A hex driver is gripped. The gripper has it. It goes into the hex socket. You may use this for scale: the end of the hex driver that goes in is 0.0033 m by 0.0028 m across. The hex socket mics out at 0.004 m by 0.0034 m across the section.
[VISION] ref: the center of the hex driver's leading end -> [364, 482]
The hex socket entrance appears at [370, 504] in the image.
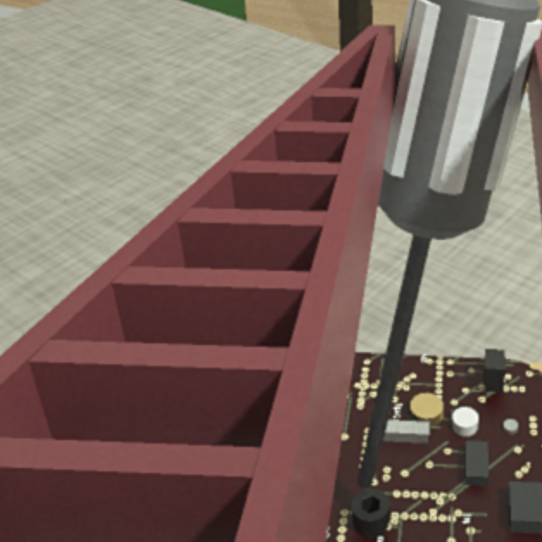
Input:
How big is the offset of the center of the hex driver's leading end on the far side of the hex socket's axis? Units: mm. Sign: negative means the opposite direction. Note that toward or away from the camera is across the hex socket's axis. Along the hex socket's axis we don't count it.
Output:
2.6
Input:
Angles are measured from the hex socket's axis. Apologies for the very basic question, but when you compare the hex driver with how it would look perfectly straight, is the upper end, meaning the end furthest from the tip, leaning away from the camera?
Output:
Yes
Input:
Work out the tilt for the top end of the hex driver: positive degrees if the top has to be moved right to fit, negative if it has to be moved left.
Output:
-12°
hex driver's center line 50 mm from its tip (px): [418, 251]
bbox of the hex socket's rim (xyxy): [361, 495, 380, 512]
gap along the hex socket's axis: 2.8 mm
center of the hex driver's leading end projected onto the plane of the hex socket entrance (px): [364, 492]
